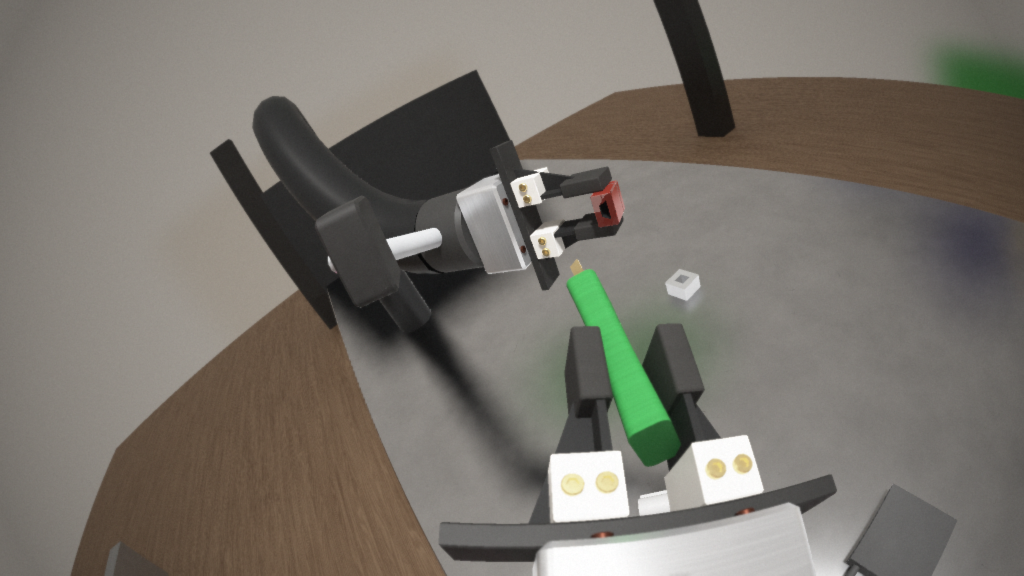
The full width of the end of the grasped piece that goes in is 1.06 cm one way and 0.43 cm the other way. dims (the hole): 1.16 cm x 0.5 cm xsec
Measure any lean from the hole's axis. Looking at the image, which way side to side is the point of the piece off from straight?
Left
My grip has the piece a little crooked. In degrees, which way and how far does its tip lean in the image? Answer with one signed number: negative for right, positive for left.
29°
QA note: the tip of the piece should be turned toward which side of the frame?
Right
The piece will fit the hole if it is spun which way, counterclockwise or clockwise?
clockwise
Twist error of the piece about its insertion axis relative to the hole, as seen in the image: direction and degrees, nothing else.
counterclockwise 8°
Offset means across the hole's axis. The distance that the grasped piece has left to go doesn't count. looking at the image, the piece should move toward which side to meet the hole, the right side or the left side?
the left side
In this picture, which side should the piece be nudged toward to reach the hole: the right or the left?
It should be nudged toward the left.
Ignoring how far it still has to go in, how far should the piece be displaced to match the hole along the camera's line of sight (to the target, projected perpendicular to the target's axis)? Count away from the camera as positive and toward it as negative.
-1 mm
